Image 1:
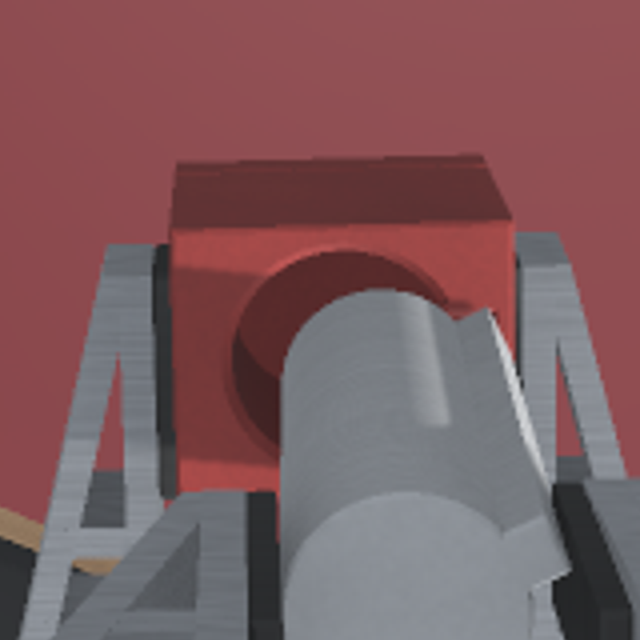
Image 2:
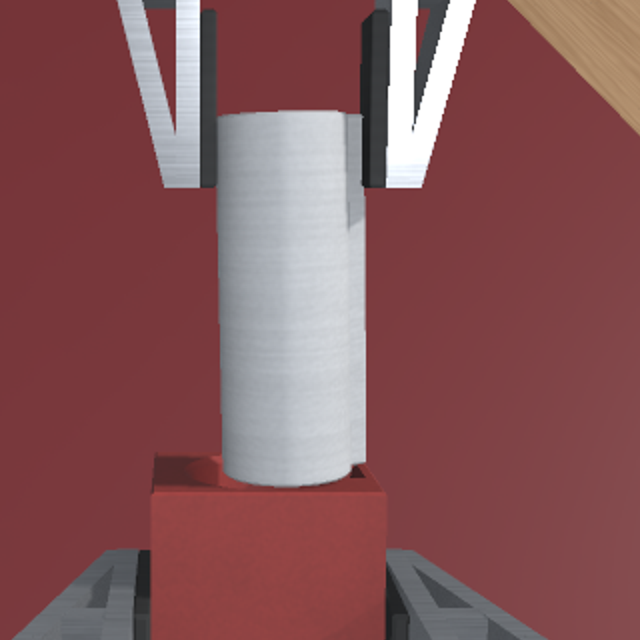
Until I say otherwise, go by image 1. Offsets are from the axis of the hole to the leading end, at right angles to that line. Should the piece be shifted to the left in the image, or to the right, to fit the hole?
It should be shifted to the left.
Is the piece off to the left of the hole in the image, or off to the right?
It's off to the right.
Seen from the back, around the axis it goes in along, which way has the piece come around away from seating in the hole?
Counterclockwise
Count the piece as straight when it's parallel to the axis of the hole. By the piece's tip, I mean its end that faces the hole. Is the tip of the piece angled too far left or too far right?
Too far right
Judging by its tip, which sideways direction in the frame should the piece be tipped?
Left
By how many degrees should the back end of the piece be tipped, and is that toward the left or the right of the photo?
2°, toward the right.
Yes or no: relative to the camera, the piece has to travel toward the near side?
Yes
